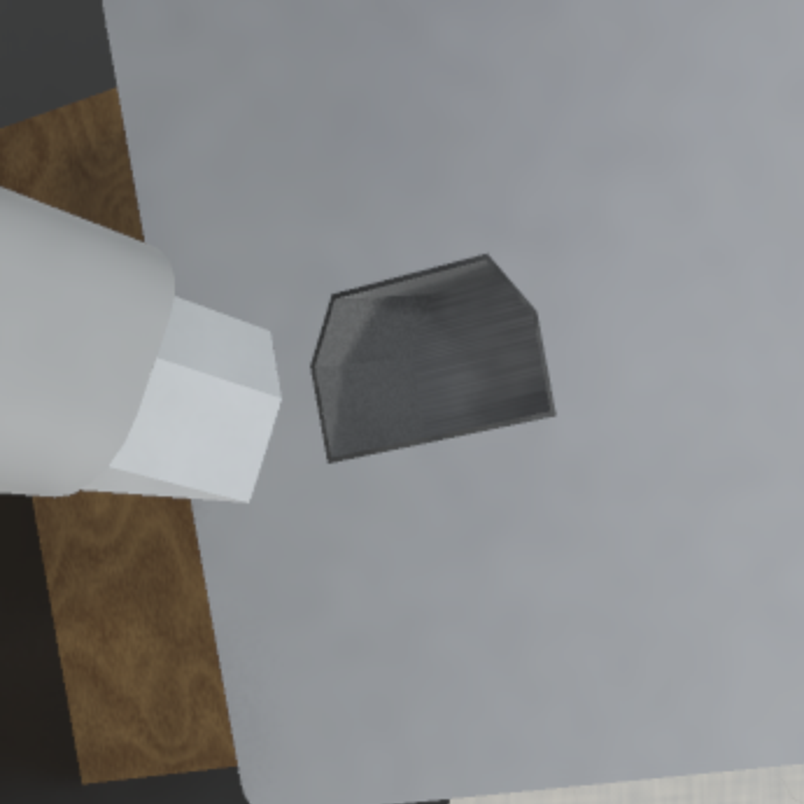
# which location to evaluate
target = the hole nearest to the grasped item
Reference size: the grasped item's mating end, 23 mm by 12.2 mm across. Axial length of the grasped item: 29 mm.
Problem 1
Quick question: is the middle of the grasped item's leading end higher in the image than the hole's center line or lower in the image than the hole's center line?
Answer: lower
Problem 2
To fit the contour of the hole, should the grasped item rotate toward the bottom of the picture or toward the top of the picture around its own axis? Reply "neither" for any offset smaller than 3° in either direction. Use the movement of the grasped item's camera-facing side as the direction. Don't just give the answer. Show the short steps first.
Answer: Across its leading end, its midline runs from (146, 495) to (201, 331)
Matched to the hole, that would run from (157, 494) to (190, 333)
So it's rolled about 11° toward the bottom of the picture
So: up
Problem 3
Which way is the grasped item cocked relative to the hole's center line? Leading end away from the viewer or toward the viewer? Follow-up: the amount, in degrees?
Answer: 3° toward
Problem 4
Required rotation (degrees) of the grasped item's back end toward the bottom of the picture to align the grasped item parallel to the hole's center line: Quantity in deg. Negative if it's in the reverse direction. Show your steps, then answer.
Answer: Leading end at (174, 412)
10 mm back along its center line: (36, 371)
If it were straight, that would be at (36, 428)
The difference has a component of 57.3 px toward the top of the picture
At about 15.04 px/mm, that's 57.3 / 15.04 = 3.8 mm
Its back end leans asin(3.8 / 10) = 22° that way, so its leading end points toward the bottom of the picture
So: 22
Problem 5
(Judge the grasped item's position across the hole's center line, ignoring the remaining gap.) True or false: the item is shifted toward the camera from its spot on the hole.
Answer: False
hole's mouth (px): (423, 357)
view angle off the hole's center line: 45°
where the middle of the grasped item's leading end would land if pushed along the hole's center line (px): (373, 389)
